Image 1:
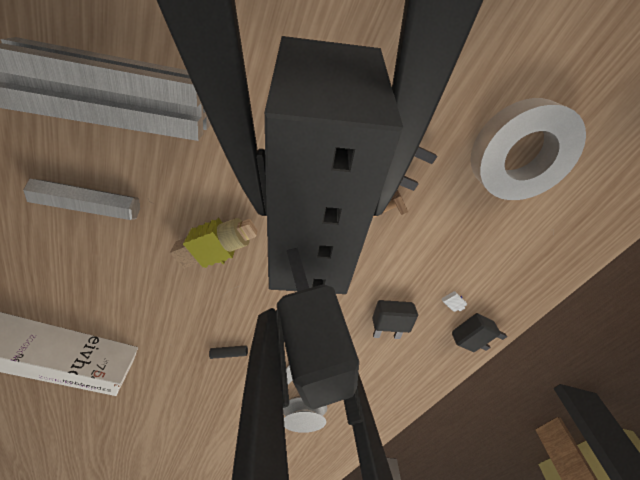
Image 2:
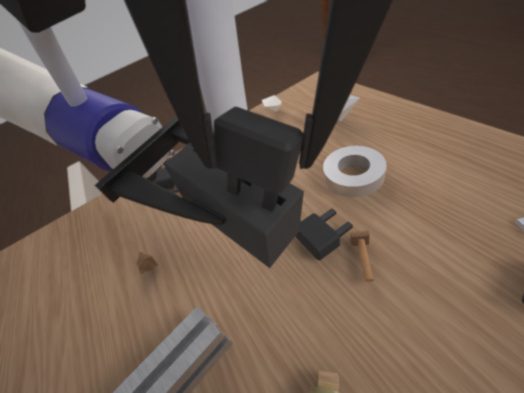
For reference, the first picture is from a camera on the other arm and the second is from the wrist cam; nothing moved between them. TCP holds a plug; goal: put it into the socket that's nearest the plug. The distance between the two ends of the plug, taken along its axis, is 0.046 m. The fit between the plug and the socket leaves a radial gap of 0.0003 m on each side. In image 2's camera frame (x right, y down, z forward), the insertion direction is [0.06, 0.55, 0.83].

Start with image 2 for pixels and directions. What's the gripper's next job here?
Tilt the plug's back end 11° left and 11° to the near side, pivoting on its tip. Turn it 11° clockwise, as seen from its back end. Move the plug 7.3 mm right and 6.4 mm to the far side. Then guide it straight in.
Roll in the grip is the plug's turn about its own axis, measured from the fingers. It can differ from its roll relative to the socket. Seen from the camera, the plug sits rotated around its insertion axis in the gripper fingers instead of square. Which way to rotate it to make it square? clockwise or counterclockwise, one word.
counterclockwise
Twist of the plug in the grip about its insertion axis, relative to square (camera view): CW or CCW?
CW
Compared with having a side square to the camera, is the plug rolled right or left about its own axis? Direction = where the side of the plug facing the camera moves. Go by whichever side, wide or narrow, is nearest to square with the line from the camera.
Left
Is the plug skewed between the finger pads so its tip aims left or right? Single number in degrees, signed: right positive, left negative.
-6
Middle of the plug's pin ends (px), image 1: (296, 269)
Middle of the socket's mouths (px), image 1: (321, 269)
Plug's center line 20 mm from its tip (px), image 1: (309, 315)
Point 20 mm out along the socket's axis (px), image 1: (321, 315)
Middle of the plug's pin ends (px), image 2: (250, 199)
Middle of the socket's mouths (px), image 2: (262, 189)
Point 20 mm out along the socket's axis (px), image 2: (260, 167)
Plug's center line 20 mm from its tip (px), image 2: (254, 171)
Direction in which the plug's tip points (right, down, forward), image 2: [-0.11, 0.72, 0.69]
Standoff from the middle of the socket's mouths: 1.2 mm
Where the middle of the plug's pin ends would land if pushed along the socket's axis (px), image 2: (250, 201)
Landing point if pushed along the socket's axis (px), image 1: (296, 266)
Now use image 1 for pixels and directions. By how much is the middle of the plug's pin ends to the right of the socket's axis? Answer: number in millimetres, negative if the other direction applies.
-9.6
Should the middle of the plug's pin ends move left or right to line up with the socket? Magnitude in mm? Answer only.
9.6 mm right
